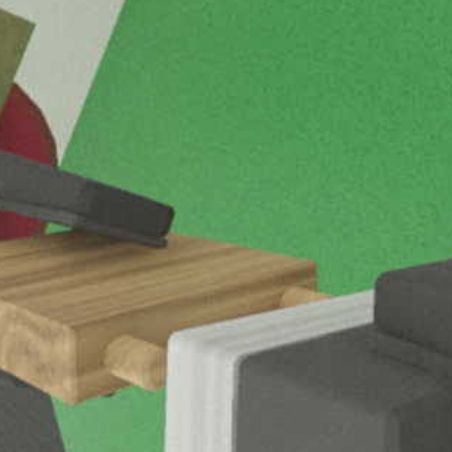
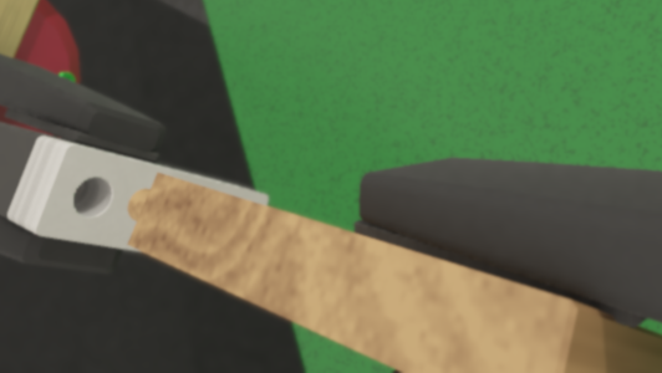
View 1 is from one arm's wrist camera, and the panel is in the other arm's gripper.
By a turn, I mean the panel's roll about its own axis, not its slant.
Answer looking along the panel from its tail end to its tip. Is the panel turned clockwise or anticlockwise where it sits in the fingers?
Clockwise
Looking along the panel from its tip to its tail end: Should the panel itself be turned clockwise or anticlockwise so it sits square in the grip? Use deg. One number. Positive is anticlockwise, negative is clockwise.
-23
